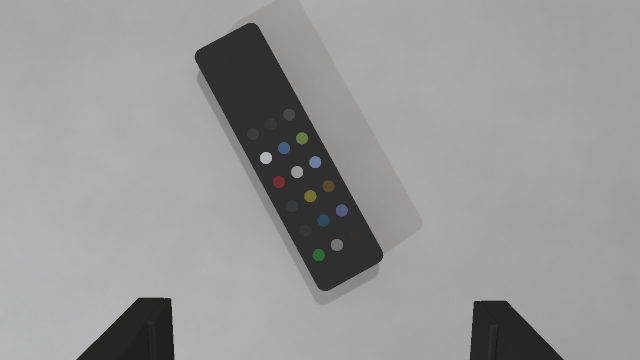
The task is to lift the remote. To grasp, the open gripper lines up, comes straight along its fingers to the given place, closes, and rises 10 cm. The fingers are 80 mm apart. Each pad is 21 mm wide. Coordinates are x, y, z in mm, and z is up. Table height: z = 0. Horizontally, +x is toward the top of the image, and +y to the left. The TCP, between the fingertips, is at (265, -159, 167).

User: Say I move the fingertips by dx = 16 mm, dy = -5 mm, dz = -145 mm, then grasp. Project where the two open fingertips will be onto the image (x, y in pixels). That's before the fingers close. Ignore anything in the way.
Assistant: (259, 245) and (401, 246)

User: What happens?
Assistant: The fingers miss it, and close on air.
